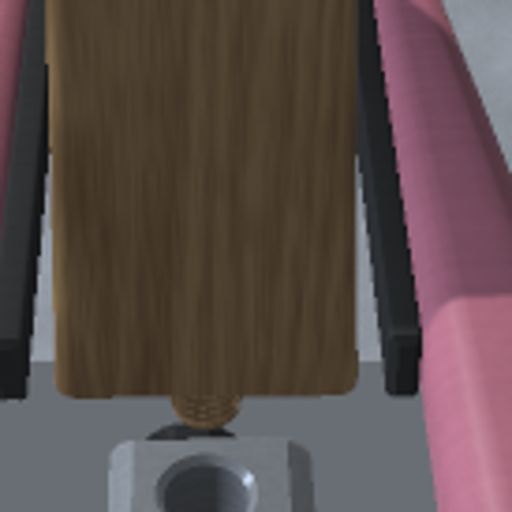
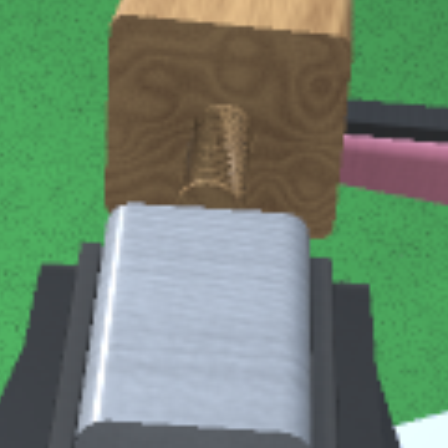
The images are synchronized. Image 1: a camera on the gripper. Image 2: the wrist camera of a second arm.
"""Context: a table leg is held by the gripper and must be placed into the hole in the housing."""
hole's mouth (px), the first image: (206, 493)
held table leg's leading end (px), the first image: (206, 402)
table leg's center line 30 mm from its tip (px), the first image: (202, 124)
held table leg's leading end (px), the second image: (208, 210)
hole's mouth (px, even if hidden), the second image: (204, 279)
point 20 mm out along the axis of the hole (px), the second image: (212, 152)
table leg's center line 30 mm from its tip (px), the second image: (241, 47)
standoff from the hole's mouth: 11 mm
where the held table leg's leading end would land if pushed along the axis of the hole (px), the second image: (204, 280)
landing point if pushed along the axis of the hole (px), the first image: (207, 493)

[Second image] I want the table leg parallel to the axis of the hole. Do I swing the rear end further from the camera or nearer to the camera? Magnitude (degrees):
0°

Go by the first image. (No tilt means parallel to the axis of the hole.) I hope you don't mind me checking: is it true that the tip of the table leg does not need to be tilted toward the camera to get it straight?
No
